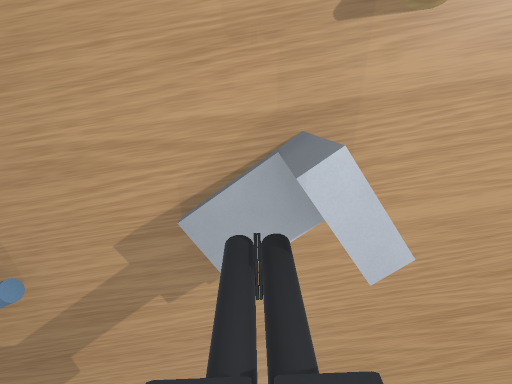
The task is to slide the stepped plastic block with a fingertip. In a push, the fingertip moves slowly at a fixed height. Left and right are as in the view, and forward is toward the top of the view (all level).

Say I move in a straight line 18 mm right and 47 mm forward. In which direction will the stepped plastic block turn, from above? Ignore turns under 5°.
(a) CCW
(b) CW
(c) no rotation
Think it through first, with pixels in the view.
The push goes from [257, 250] to [300, 147].
In the view, it goes mostly up.
The center of mass is at [295, 202]. Projected to the push's height, it's at [303, 219].
The push's line passes left of the center of mass.
Pushing up, left of the center of mass, turns it clockwise.
Answer: b

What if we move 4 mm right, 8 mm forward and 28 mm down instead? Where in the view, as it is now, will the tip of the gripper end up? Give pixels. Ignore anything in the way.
[263, 213]

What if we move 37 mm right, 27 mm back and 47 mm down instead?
[311, 251]

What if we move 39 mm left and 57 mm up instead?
[108, 361]

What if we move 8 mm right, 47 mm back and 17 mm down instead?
[270, 309]

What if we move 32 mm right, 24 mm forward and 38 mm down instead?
[311, 180]

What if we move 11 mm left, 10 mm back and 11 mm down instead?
[235, 257]
